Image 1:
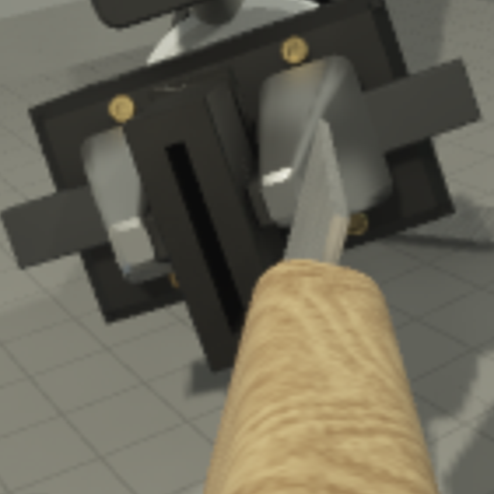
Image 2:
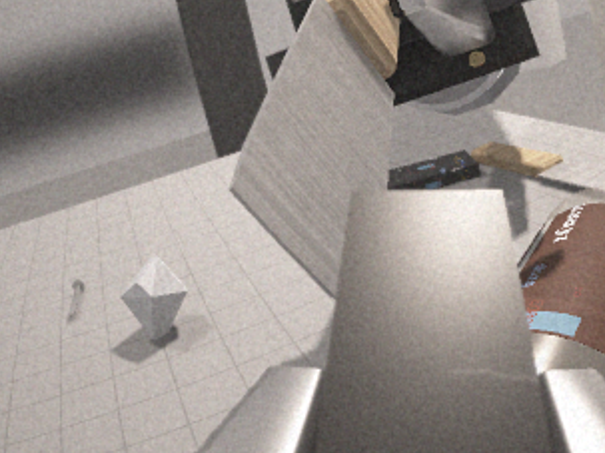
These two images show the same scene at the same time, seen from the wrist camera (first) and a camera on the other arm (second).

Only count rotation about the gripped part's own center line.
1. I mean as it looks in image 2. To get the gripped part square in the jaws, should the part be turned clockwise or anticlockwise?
clockwise
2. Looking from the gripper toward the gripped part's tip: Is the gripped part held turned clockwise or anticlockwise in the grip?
clockwise
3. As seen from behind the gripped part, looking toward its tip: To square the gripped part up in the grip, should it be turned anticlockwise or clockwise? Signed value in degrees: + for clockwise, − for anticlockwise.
-11.8
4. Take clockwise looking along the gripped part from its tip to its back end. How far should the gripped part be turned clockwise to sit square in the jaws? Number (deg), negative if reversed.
11.8
